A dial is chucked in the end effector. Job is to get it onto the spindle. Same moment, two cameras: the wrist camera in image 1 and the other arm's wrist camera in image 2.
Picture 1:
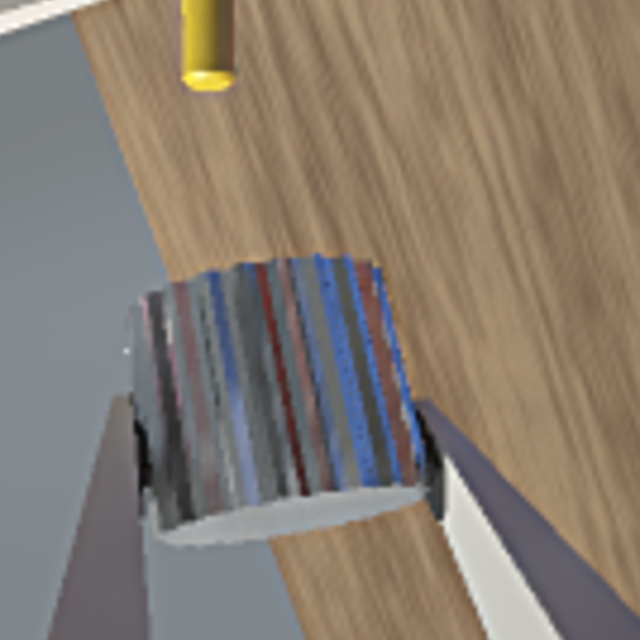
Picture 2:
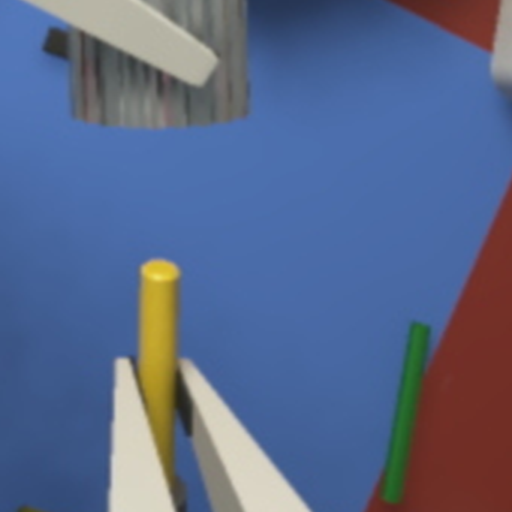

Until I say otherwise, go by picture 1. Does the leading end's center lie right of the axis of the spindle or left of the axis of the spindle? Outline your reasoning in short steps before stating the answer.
Leading end at [252, 297], spindle at [209, 84]
Gap along the axis ≈ 24.1 mm
Pushed straight on, it lands at [245, 81]
Its miss has a component of 36.0 px right
Scale that way ≈ 8.64 px/mm
Offset = 36.0 / 8.64 = 4.2 mm
Final answer: right

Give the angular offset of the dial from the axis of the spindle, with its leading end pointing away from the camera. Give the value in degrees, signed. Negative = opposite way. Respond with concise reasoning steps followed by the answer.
If it were straight, the dial would be seen about 79° from end-on
It's seen about 76° from end-on
Its rear end leans 79 - 76 = 3° closer to the camera, so its leading end points farther from the camera
Final answer: 3

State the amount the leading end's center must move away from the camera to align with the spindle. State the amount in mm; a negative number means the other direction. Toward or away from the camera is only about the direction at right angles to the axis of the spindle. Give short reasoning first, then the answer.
Picture 1: leading end at [252, 297], spindle at [209, 84]
Picture 2: leading end at [159, 113], spindle at [160, 267]
Let g be the gap along the axis, d the offset away from picture 1's camera, and s the offset to the right in picture 1
s ≈ 4.2 mm
In picture 1 it looks 22.6 mm out along the axis: 0.95 g + 0.32 d = 22.6
In picture 2 it looks -0.8 mm across the axis (right is positive): 1.0 d - 0.03 s = -0.8
Solving: g = 24.0 mm, d = -0.7 mm
Final answer: 0.7

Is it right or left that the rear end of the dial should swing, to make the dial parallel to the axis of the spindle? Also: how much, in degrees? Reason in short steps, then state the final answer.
Leading end at [252, 297]
20 mm back along its center line: [290, 497]
If it were straight, that would be at [259, 501]
The difference has a component of 31.0 px right
At about 9.96 px/mm, that's 31.0 / 9.96 = 3.1 mm
Its rear end leans asin(3.1 / 20) = 9° that way, so its leading end points left
Final answer: left, 9°
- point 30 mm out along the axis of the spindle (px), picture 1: [215, 355]
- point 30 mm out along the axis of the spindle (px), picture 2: [164, 85]
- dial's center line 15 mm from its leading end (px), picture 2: [155, 19]
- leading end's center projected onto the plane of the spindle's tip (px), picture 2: [156, 255]
